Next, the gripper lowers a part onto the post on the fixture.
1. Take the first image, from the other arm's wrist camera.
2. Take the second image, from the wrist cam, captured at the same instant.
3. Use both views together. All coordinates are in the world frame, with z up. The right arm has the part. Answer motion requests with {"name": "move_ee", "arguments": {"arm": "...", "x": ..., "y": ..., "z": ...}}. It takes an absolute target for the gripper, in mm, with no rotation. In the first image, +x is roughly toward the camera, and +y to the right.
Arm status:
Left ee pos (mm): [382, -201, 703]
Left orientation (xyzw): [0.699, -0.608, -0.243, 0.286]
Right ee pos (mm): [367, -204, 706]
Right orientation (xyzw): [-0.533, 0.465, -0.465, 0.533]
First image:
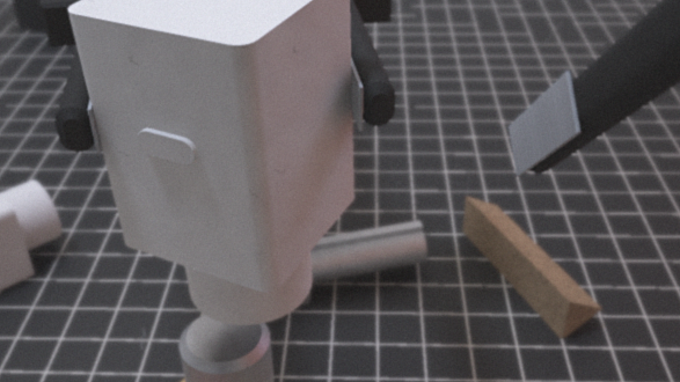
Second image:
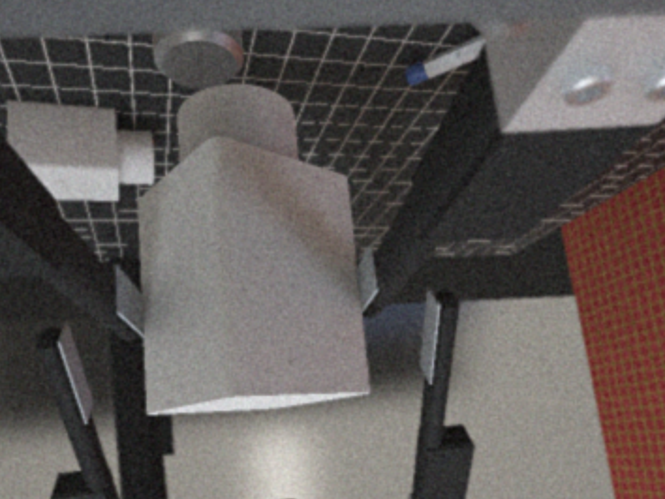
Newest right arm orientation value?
[-0.533, 0.465, -0.465, 0.533]
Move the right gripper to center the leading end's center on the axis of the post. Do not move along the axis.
{"name": "move_ee", "arguments": {"arm": "right", "x": 369, "y": -212, "z": 706}}
